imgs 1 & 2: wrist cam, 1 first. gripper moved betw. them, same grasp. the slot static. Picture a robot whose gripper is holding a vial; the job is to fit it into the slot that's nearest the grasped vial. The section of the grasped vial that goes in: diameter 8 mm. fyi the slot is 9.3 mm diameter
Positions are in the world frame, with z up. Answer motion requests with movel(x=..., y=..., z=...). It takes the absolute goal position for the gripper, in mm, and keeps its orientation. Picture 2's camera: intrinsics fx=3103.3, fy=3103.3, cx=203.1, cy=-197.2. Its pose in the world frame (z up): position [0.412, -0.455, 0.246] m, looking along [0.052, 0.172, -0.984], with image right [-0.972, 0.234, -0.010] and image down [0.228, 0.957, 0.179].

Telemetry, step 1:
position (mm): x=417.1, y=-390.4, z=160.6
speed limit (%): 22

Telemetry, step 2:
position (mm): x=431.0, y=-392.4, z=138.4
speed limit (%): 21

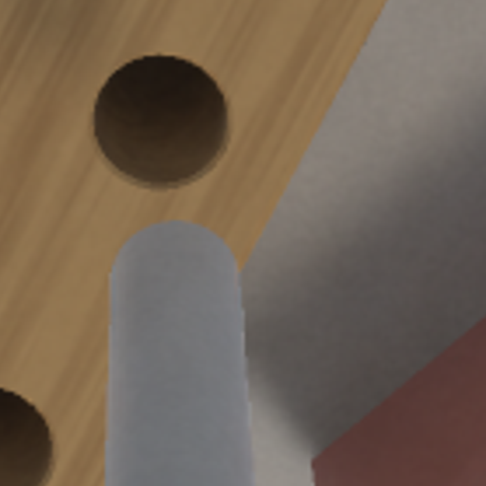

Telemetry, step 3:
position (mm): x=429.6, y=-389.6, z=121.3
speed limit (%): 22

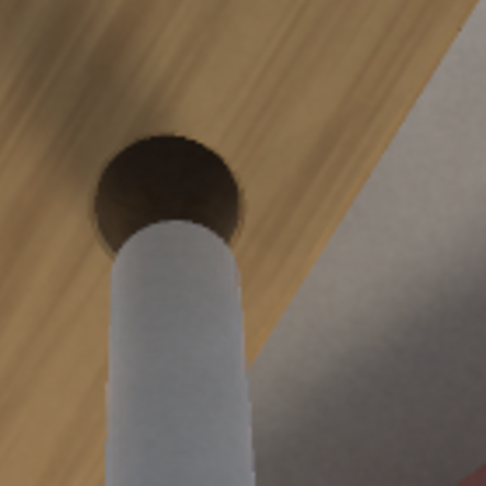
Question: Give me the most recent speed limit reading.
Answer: 22%
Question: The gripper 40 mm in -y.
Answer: movel(x=429.6, y=-429.6, z=121.3)
